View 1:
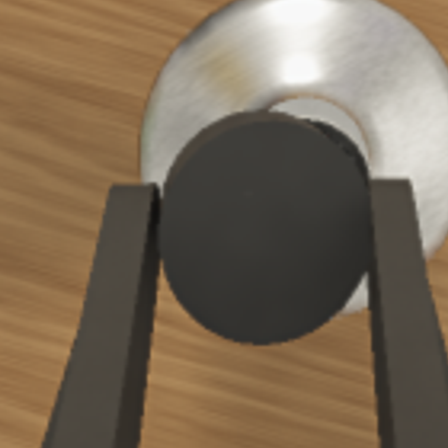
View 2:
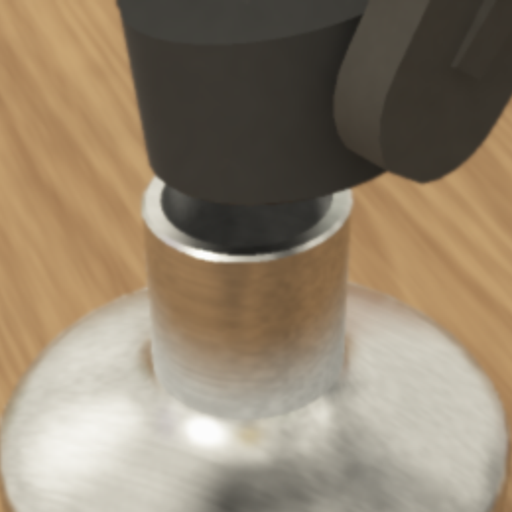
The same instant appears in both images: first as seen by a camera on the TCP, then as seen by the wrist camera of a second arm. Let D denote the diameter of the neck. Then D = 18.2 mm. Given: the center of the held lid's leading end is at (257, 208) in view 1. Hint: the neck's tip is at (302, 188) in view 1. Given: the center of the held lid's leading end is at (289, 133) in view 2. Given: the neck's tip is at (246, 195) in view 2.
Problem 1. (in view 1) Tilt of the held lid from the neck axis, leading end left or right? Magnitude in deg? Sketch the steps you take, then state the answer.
Leading end at (257, 208)
10 mm back along its center line: (265, 225)
If it were straight, that would be at (252, 230)
The difference has a component of 13.6 px right
At about 9.17 px/mm, that's 13.6 / 9.17 = 1.5 mm
Its tail end leans asin(1.5 / 10) = 9° that way, so its leading end points left
Final answer: 9° left

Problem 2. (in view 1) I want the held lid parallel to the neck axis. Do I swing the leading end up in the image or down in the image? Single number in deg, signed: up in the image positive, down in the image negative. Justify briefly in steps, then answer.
Leading end at (257, 208)
10 mm back along its center line: (265, 225)
If it were straight, that would be at (252, 230)
The difference has a component of 3.8 px up in the image
At about 9.41 px/mm, that's 3.8 / 9.41 = 0.4 mm
Its tail end leans asin(0.4 / 10) = 2° that way, so its leading end points down in the image
Final answer: 2

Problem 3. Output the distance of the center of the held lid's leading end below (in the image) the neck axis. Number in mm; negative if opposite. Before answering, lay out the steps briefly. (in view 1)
Leading end at (257, 208), neck at (302, 188)
Gap along the axis ≈ 8.3 mm
Pushed straight on, it lands at (261, 192)
Its miss has a component of 3.7 px down in the image
Scale that way ≈ 8.05 px/mm
Offset = 3.7 / 8.05 = 0.5 mm
Final answer: 0.5

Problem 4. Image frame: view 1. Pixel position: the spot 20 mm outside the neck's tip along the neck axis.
(299, 229)

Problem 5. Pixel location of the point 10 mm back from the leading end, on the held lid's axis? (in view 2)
(274, 12)

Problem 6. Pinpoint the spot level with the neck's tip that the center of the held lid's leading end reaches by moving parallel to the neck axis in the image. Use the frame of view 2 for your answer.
(288, 220)
